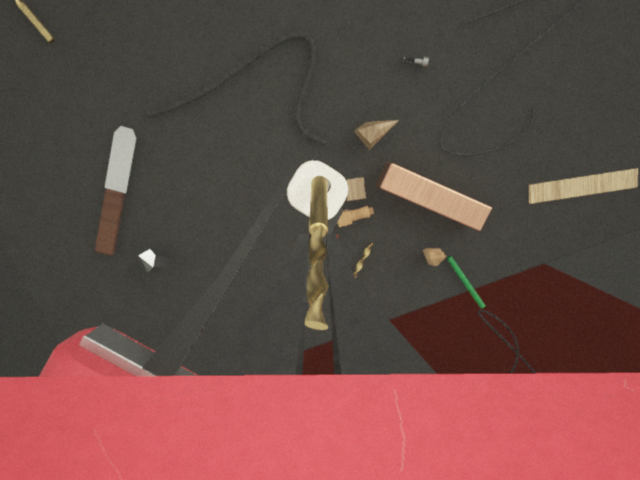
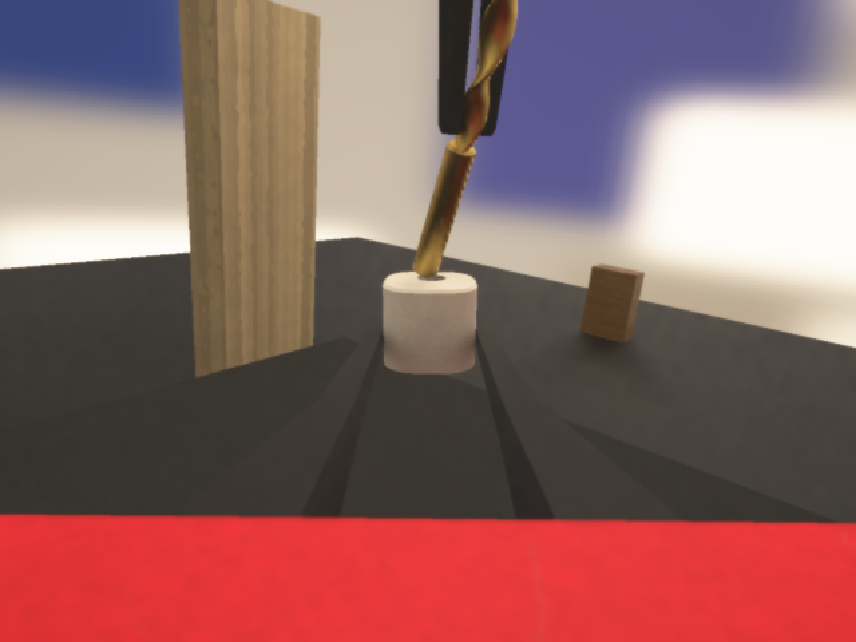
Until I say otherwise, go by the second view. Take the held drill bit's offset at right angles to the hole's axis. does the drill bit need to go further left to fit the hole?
no
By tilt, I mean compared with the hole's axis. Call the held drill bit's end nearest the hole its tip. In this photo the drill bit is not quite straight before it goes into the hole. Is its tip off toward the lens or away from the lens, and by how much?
Away from the lens, 24°
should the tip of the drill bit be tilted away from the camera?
no
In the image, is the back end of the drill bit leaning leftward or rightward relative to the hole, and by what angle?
Rightward, 14°
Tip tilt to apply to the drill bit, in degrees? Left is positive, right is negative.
-14°
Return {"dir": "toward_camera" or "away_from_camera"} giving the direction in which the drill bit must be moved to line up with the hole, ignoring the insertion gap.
{"dir": "toward_camera"}
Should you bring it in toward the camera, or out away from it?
In toward the camera
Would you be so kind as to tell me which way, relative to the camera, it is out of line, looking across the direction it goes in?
Away from the camera
